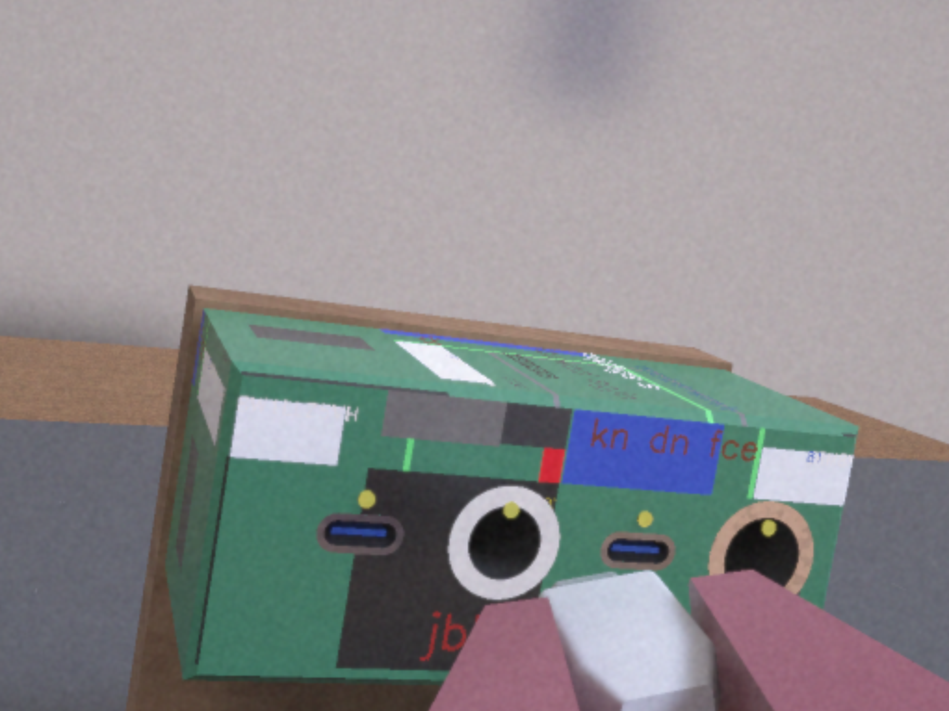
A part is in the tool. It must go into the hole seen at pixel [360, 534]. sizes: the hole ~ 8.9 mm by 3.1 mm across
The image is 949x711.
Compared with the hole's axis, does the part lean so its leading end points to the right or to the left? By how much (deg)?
right, 8.9°

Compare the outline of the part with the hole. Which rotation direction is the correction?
Clockwise

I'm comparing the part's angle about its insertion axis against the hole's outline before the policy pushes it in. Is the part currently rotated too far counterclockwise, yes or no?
Yes.

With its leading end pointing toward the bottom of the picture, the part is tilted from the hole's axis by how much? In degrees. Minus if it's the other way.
1.6

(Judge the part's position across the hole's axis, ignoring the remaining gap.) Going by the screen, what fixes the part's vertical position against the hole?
Bring it higher

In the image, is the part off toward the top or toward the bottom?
Bottom

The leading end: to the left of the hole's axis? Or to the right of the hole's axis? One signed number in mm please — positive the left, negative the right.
-23.9

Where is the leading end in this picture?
[585, 585]

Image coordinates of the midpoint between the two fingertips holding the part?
[623, 640]

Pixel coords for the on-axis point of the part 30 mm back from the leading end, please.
[661, 703]

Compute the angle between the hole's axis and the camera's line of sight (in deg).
23.1°

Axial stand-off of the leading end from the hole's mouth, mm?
12.2 mm

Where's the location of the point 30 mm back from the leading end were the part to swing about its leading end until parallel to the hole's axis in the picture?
[708, 706]

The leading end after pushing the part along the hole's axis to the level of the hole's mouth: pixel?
[547, 549]

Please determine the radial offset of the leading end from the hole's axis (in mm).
24.4 mm
